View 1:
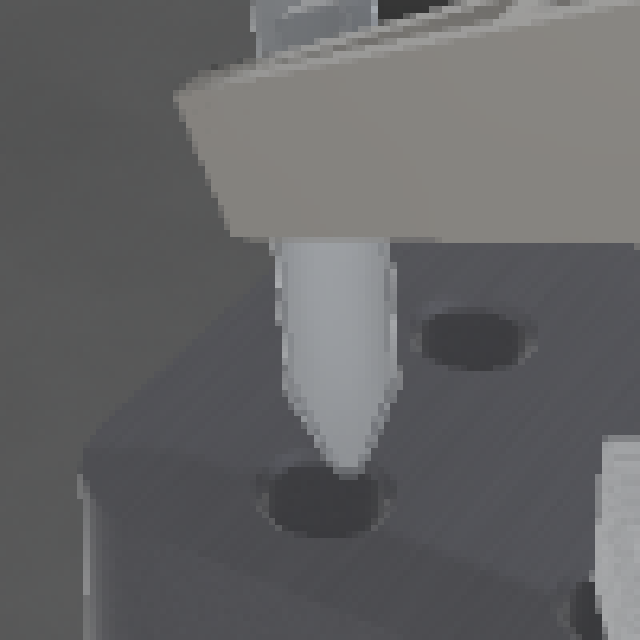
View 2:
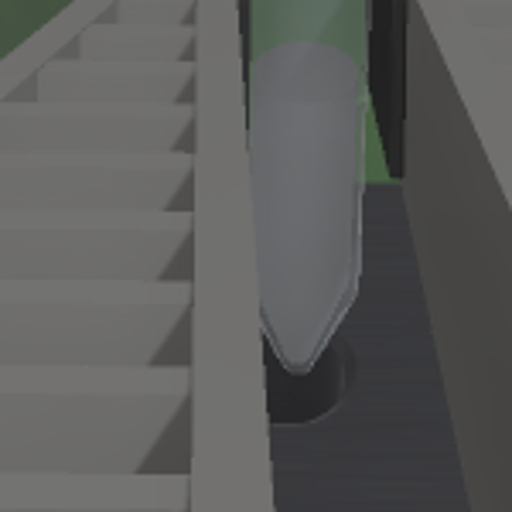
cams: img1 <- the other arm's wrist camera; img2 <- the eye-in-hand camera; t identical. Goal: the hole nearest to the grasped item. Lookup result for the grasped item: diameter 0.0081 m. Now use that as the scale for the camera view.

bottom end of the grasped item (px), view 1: [348, 470]
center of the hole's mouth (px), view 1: [324, 491]
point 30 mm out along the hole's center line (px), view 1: [336, 134]
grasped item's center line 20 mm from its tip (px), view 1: [330, 229]
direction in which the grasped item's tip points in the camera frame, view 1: [0.08, 0.88, 0.47]
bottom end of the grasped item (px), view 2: [297, 364]
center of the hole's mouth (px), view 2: [282, 367]
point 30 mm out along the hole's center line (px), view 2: [292, 42]
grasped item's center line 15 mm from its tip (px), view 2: [302, 191]
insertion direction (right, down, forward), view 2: [0.00, 0.84, 0.55]
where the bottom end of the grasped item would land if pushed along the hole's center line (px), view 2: [296, 382]
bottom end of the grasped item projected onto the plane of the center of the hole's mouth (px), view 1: [347, 490]
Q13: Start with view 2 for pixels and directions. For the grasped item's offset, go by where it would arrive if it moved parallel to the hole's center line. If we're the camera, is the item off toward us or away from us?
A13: toward us
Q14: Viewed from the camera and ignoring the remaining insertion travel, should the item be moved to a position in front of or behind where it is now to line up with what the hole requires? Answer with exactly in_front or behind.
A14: behind
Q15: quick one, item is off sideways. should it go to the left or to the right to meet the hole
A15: to the left
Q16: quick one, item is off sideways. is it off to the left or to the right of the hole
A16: to the right
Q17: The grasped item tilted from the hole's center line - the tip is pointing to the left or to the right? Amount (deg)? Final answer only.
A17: 0.4° right
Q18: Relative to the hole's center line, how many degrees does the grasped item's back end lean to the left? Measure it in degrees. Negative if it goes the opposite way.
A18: 0.4
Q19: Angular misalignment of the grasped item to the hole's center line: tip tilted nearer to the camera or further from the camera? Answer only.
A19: nearer
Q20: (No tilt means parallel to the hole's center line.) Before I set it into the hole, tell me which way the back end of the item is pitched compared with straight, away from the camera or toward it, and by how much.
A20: Away from the camera by 6.1°
